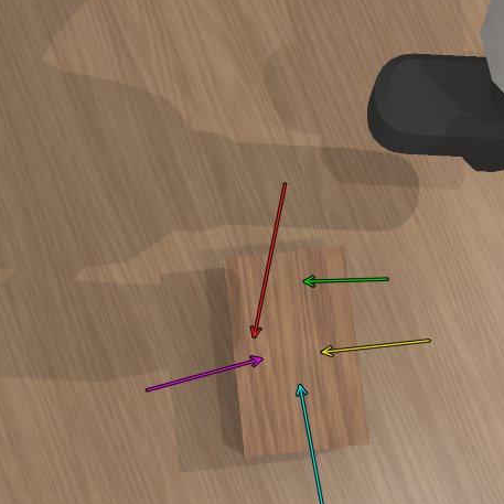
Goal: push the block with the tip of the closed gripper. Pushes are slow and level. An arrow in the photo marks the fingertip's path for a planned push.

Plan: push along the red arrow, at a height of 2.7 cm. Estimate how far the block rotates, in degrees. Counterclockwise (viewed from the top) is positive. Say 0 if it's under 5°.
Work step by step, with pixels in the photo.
The push goes from (285, 183) to (254, 336).
In the photo, it goes mostly down.
The center of mass is at (292, 352).
The push's line passes left of the center of mass.
Pushing down, left of the center of mass, turns it counterclockwise.
Answer: 16
